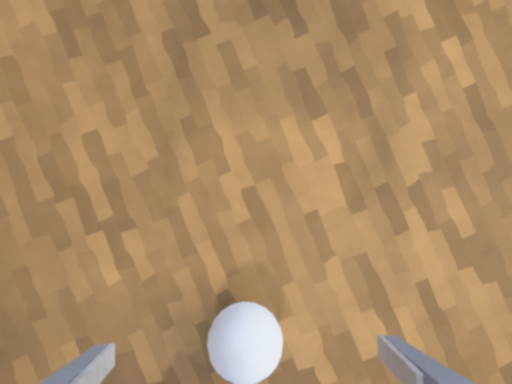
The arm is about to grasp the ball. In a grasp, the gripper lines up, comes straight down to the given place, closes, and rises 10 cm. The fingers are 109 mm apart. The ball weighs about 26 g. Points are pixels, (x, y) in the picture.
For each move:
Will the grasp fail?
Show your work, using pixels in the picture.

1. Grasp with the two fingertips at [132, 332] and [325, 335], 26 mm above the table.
Way in: clear.
The fingers overlap it by 17 mm from their tips.
Width at the pads: 41 mm
Once gripped, the pads press on it about 15° from head-on.
Weight: about 26 g
Center of mass: [245, 341], 6 mm horizontally from the middle of where it's gripped
The pads can hold that.
Answer: No.
